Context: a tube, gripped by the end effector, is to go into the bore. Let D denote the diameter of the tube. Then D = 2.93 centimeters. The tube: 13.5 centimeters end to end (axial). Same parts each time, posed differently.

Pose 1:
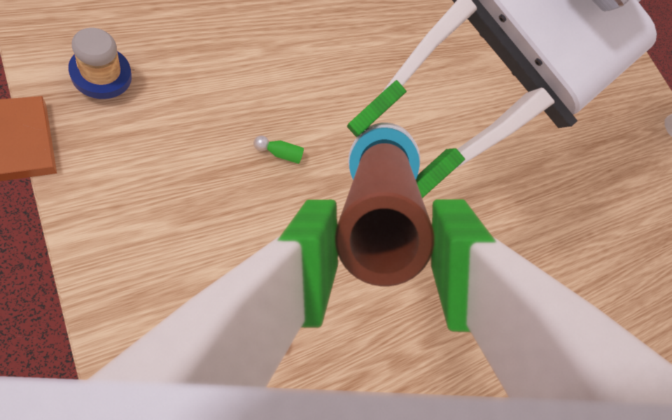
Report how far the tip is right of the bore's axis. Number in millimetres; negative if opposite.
0.0
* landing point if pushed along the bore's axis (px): (384, 164)

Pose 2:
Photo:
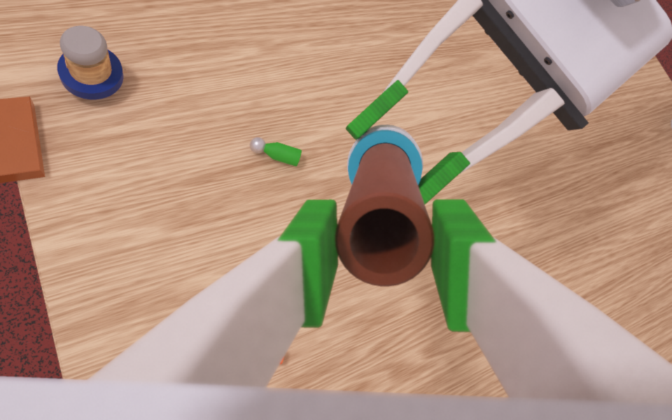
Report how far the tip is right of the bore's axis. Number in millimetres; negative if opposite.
0.0
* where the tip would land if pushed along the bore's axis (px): (384, 168)

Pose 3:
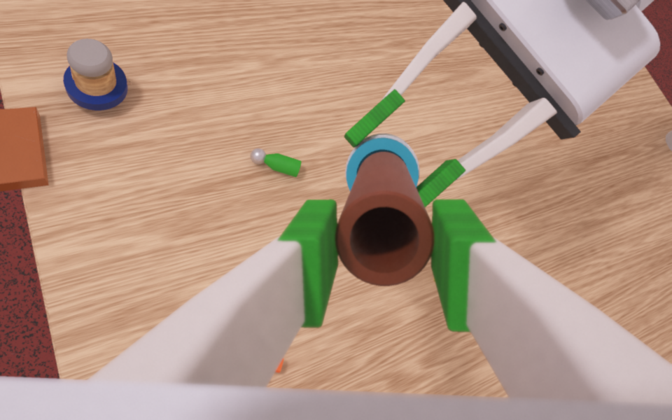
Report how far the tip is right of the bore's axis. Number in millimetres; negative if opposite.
0.6
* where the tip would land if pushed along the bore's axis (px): (383, 175)

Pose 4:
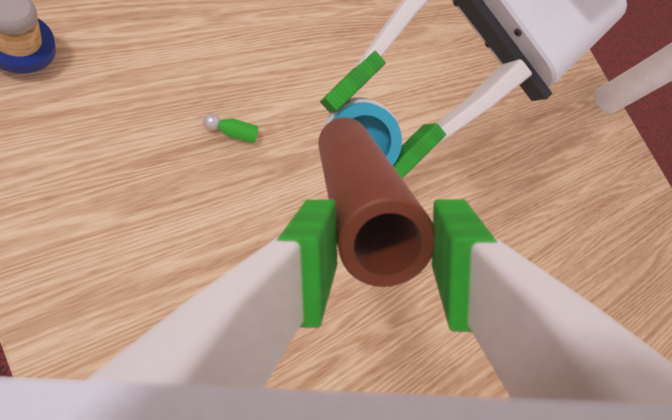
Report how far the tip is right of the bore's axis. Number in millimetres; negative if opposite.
-12.3
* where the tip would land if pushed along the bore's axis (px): (343, 142)

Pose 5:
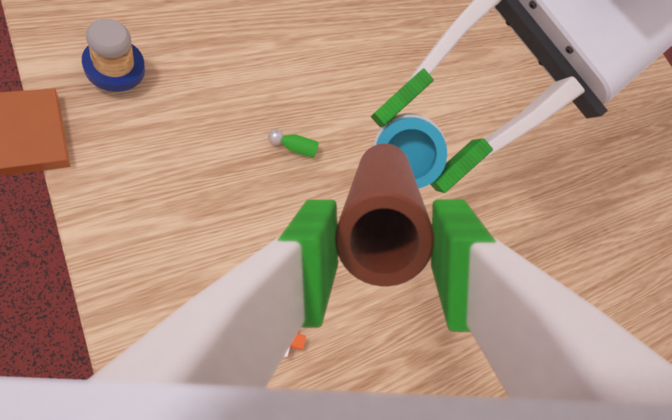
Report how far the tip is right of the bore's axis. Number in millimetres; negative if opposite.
-15.8
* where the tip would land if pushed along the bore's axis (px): (384, 165)

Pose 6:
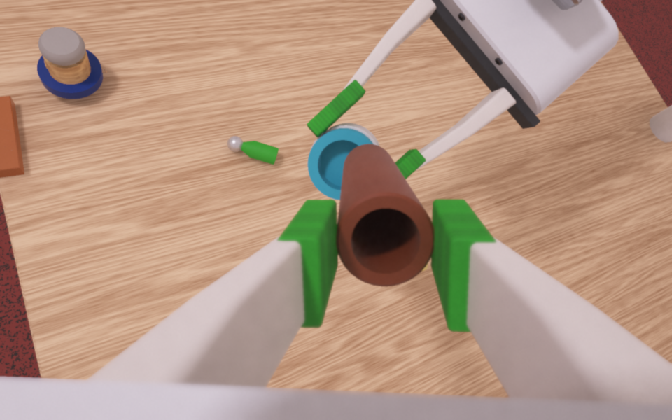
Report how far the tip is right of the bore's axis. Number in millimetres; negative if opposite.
15.9
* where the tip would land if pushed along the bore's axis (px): (369, 166)

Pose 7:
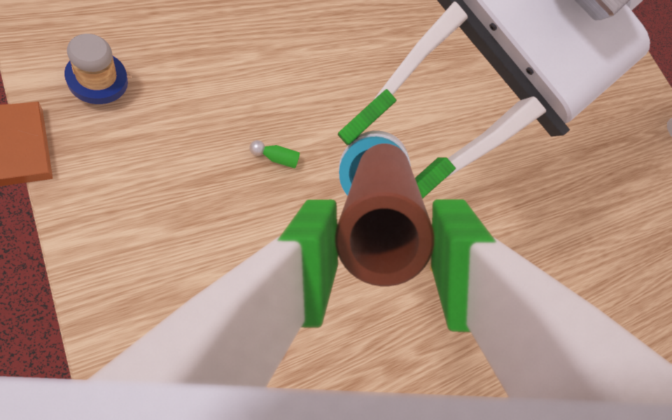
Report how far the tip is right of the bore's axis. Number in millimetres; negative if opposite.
6.2
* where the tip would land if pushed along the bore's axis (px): (384, 165)
